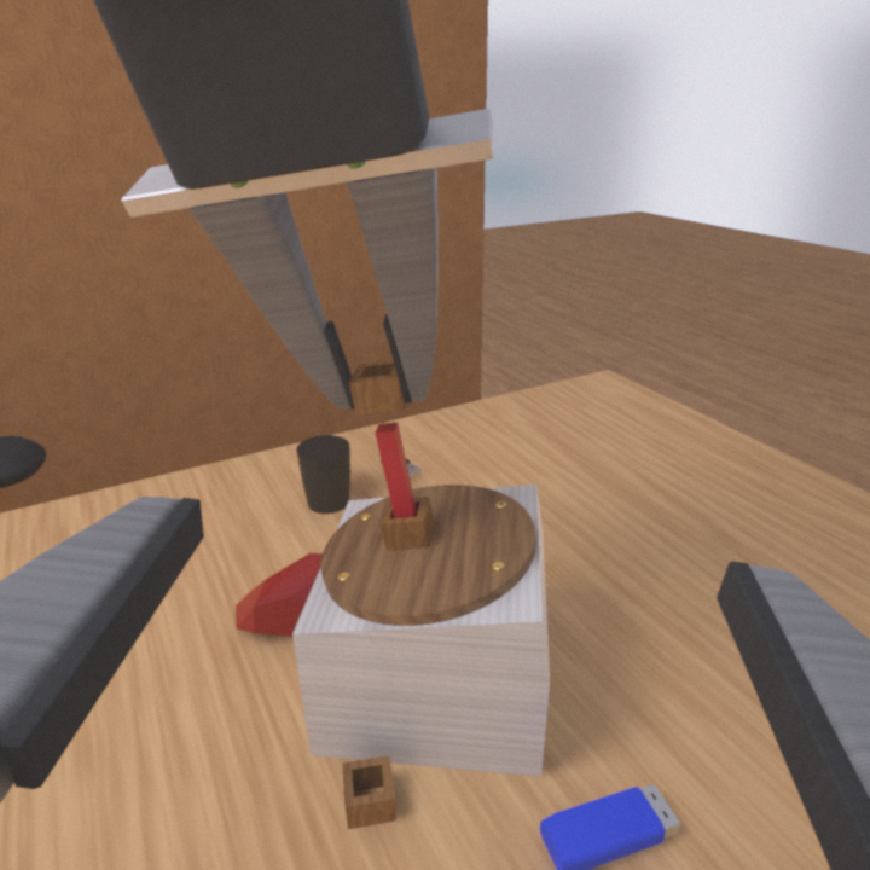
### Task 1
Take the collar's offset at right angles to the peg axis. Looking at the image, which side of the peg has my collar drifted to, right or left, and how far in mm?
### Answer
Right, 1.4 mm
